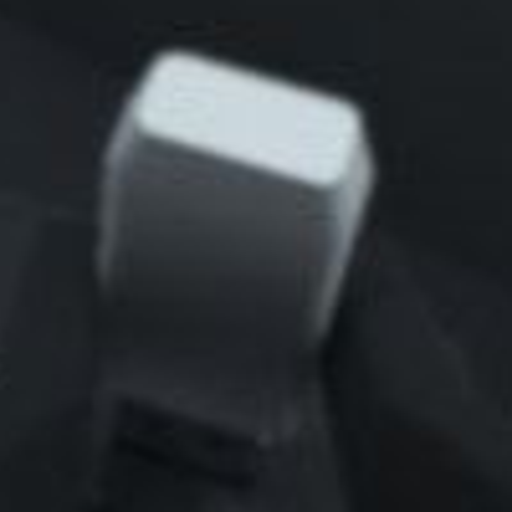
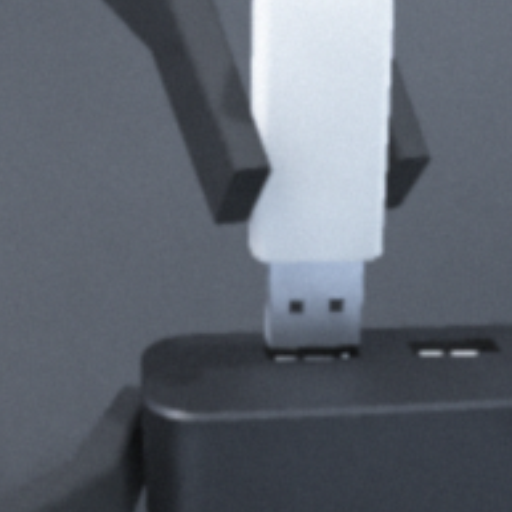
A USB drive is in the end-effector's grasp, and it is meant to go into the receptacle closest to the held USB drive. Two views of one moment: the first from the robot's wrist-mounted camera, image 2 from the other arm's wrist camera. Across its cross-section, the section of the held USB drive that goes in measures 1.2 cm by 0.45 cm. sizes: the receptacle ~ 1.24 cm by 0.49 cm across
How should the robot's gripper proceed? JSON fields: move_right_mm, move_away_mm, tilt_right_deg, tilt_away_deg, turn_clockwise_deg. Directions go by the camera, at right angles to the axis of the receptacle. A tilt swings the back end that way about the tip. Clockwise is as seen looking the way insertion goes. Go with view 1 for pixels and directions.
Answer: {"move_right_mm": 0.0, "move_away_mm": 0.0, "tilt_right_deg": 0, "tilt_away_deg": 0, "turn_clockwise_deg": 0}
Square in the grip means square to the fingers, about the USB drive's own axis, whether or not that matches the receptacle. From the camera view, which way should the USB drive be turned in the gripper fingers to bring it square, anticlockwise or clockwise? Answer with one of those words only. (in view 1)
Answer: anticlockwise
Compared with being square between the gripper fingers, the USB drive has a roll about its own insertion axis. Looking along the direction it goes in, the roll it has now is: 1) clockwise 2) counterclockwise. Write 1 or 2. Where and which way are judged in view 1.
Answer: 1
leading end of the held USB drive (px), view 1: (189,436)
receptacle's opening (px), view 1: (188,443)
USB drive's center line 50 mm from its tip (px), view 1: (248,118)
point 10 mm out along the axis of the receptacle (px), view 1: (197,394)
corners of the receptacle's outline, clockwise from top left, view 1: (127,396), (267,440), (250,491), (109,446)
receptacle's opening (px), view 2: (311,351)
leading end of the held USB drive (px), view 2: (312,341)
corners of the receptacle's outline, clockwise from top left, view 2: (263,346), (354,343), (361,356), (267,360)
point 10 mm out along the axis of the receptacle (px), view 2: (314,279)
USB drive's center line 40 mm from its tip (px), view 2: (321,33)
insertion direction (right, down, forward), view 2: [-0.04, 0.93, 0.36]
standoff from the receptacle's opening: 1 mm
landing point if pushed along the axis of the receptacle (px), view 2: (312,351)
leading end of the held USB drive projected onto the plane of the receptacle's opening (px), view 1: (188,443)
